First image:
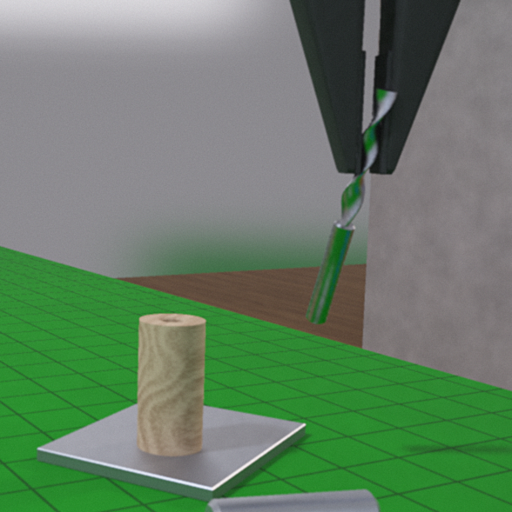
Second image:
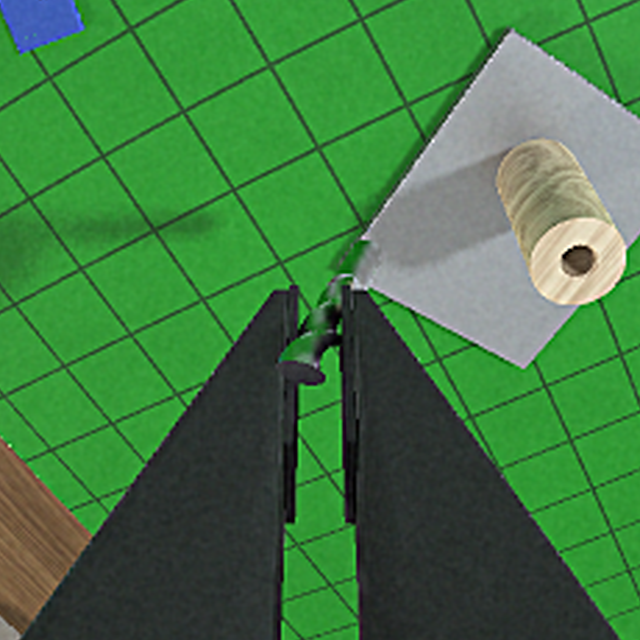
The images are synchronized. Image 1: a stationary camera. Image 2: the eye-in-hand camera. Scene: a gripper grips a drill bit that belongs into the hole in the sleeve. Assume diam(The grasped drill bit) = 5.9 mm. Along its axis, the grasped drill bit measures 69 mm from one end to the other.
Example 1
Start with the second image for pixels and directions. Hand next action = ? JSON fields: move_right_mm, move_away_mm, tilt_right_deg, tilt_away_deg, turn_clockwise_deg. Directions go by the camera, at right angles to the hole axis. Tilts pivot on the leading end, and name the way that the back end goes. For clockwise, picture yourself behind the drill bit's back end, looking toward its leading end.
{"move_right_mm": 38.2, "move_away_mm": 15.1, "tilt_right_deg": 3, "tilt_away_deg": 20, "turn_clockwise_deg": 0}
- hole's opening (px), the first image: [172, 319]
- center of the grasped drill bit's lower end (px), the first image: [315, 320]
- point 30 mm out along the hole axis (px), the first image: [174, 217]
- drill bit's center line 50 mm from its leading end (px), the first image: [365, 157]
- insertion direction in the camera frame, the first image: [-0.01, 0.99, 0.12]
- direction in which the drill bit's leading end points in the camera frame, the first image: [-0.16, 0.89, 0.43]
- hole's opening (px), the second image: [578, 262]
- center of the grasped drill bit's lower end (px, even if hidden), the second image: [366, 254]
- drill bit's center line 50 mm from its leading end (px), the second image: [325, 328]
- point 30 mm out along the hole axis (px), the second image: [620, 354]
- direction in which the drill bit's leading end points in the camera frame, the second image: [0.16, -0.26, 0.95]
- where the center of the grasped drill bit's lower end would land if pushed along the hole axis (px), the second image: [365, 252]
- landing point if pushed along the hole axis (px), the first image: [315, 323]

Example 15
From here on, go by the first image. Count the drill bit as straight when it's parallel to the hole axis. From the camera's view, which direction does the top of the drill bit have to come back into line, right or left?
Left
